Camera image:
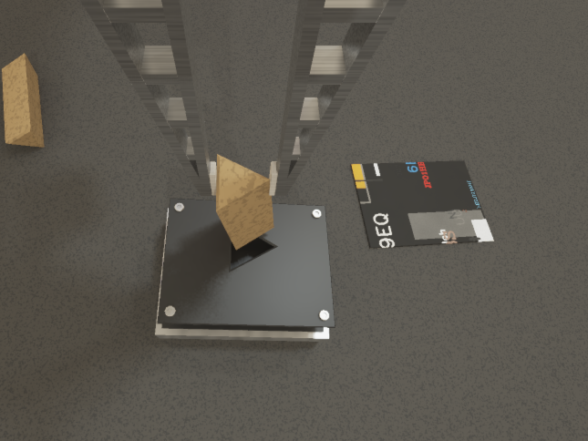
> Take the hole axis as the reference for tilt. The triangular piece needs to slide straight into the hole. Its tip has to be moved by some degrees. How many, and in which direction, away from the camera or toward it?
8 degrees, toward the camera.

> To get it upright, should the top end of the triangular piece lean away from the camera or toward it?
away

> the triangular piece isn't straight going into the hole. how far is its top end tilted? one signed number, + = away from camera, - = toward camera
-8°

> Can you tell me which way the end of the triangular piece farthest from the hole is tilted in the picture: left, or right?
Left

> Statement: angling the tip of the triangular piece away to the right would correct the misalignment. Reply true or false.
false

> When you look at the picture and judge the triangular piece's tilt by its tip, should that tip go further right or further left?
The tip should go further left.

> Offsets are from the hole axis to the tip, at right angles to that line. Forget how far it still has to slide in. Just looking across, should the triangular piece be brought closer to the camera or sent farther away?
closer
